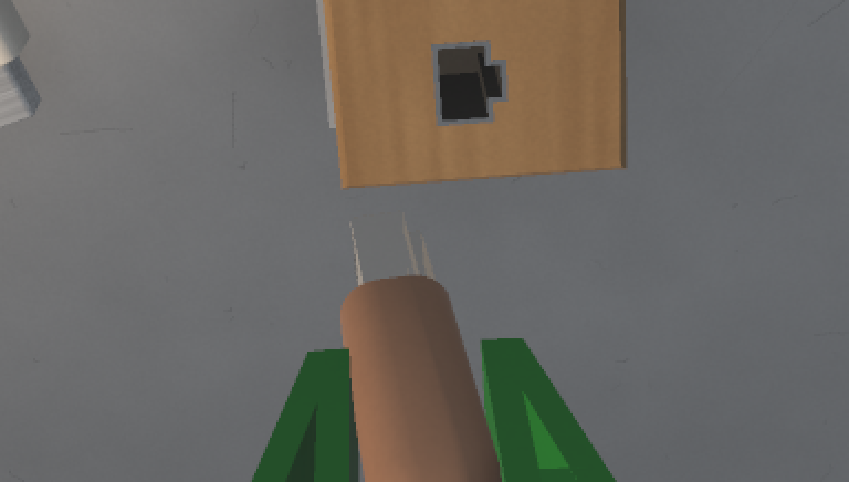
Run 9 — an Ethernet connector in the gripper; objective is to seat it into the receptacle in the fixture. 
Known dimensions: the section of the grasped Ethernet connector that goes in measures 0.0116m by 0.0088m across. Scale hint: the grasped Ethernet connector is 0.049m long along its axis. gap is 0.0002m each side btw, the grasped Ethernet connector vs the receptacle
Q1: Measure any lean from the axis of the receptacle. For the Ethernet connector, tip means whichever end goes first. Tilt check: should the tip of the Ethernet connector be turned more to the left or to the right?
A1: right
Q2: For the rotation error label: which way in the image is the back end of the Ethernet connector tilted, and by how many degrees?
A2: Right, 5.9°
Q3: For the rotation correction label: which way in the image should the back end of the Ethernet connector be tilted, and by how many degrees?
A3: Left, 5.9°
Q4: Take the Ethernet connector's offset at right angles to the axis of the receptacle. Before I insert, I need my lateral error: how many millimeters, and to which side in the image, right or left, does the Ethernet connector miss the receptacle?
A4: 14.1 mm, left
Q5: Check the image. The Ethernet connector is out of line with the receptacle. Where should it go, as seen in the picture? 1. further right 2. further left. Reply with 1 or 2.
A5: 1
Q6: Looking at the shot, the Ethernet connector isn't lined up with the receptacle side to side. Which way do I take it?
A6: Right
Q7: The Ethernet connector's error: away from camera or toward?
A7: Away from the camera.
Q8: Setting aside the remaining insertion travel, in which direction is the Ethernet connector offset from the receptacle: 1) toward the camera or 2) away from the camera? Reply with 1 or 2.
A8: 2
